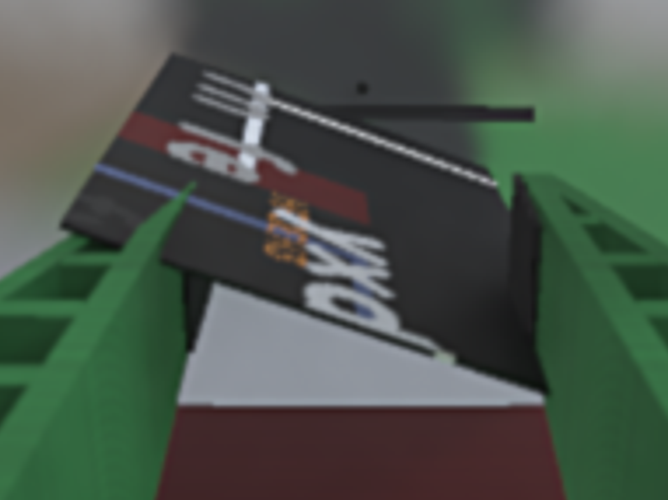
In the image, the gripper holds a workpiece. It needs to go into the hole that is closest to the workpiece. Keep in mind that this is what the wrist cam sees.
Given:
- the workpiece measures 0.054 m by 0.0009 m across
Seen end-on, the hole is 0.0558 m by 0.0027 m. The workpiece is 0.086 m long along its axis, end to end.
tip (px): (331, 112)
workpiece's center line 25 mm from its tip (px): (333, 151)
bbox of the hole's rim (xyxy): [189, 106, 535, 122]
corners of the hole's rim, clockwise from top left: (189, 106), (535, 106), (534, 122), (190, 122)
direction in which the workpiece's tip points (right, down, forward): [-0.04, -0.34, 0.94]
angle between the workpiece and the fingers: 2°
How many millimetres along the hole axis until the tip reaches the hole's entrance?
Unclear from nearly end-on: about 0 to 7 mm. A look from the side would settle it.
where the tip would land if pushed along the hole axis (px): (331, 109)
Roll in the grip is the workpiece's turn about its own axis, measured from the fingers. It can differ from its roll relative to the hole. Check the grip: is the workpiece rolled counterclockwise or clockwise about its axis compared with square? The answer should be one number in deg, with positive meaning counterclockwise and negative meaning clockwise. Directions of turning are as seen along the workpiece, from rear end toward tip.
-21
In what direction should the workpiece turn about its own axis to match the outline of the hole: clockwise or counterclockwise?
counterclockwise
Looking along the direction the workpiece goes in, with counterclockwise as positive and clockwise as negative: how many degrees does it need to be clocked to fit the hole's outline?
21°
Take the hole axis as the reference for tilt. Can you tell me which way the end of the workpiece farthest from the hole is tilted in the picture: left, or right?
Right
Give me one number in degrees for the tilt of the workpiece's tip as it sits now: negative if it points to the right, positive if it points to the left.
+2°
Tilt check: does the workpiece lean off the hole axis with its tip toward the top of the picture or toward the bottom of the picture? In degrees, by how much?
1° down
